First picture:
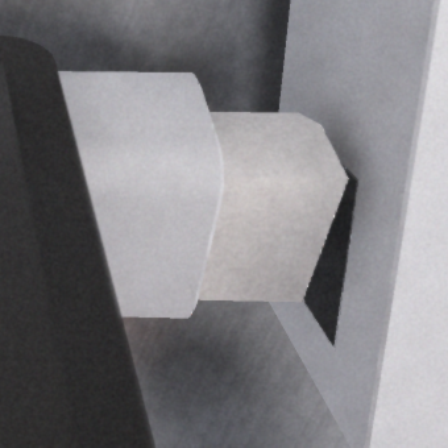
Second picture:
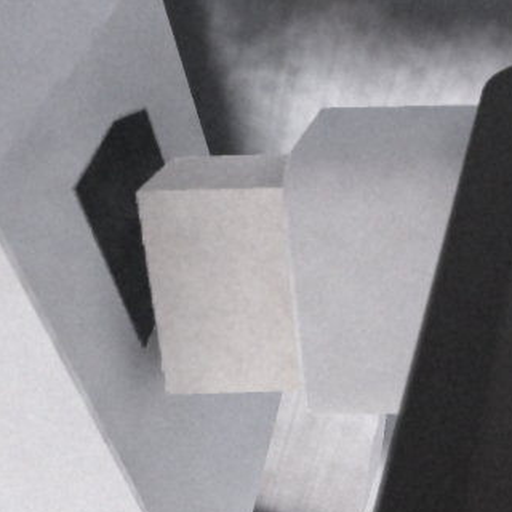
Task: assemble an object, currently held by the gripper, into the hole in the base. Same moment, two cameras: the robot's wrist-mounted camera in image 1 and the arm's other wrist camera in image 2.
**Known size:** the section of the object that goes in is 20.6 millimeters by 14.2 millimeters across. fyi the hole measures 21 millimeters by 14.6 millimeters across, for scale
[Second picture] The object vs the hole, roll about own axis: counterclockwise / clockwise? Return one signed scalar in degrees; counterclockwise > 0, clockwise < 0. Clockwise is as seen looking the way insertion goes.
-20.5

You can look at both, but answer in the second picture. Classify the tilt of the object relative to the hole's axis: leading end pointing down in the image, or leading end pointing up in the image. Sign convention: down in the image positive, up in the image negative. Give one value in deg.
0.0

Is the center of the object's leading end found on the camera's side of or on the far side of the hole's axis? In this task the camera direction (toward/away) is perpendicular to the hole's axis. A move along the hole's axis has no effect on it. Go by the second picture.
far side

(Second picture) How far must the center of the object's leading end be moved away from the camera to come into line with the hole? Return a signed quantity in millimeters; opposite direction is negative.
-3.2
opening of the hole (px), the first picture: x=319, y=234
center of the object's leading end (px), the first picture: x=305, y=197
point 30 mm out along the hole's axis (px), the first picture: x=73, y=230
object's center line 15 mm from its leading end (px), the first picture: x=178, y=195
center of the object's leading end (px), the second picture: x=179, y=260
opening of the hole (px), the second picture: x=140, y=216
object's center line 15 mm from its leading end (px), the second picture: x=332, y=256
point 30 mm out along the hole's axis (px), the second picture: x=454, y=208
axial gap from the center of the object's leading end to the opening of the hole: 2.6 mm
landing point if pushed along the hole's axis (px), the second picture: x=152, y=260
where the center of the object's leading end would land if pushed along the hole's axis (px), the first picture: x=327, y=198

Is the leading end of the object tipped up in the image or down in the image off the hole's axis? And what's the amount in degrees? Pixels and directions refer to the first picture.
0.0°
